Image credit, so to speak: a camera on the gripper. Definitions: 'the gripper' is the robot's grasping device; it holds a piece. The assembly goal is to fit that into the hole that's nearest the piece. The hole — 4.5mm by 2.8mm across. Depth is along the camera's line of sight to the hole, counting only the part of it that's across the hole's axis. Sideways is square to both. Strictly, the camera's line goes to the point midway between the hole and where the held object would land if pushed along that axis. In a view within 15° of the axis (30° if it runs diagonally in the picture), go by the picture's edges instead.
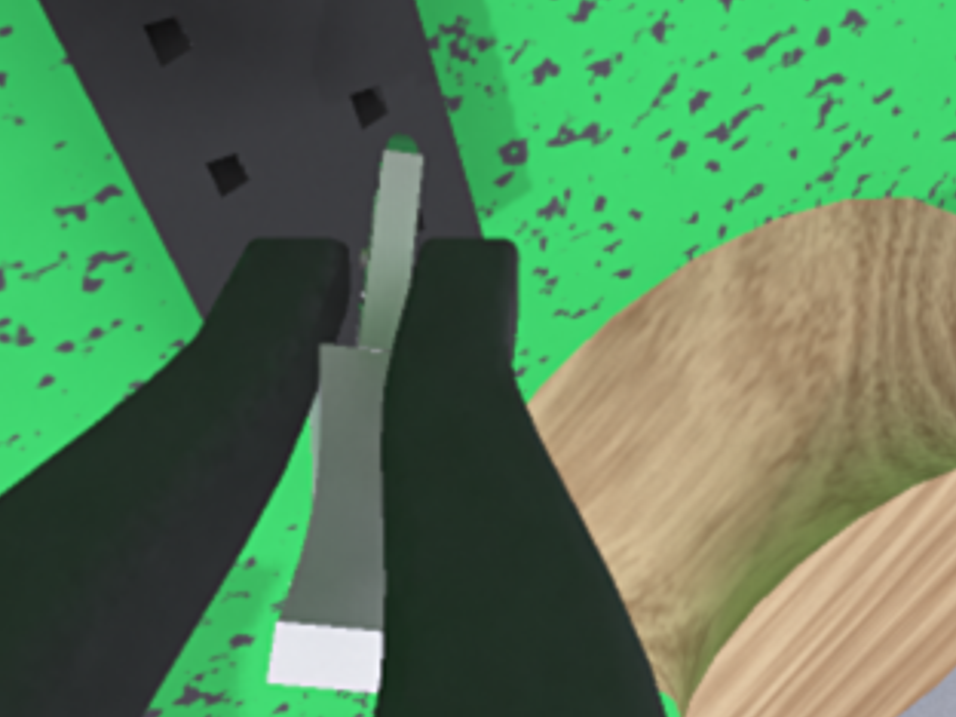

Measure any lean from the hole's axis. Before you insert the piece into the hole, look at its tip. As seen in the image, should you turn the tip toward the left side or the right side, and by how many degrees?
The left side, 29.5 degrees
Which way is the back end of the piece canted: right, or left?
It's canted left.
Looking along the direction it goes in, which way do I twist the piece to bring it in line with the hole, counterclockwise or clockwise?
Twist it 19.8° counterclockwise.
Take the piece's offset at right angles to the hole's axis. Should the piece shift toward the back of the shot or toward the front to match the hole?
Toward the back
